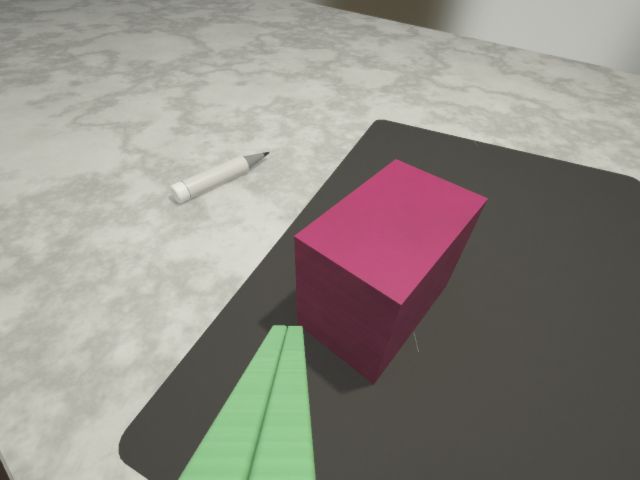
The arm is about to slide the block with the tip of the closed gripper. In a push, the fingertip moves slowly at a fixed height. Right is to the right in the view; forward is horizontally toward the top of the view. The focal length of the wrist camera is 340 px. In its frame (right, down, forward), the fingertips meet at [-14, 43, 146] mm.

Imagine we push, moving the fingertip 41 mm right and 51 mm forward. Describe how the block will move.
It slides along with almost no turn.
